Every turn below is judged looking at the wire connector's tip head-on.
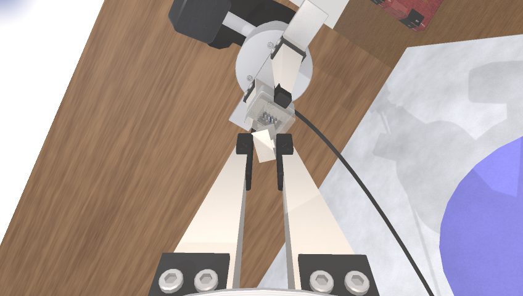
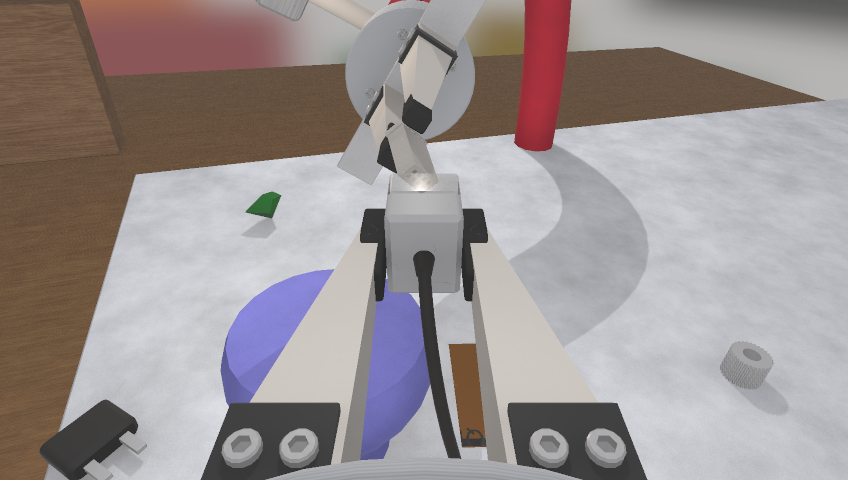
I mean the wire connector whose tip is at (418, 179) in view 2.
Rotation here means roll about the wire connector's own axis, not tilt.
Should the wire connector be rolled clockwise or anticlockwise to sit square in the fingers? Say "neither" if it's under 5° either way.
Anticlockwise
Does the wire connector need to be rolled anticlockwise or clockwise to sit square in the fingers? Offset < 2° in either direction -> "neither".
Anticlockwise
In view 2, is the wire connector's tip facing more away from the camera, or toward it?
Toward
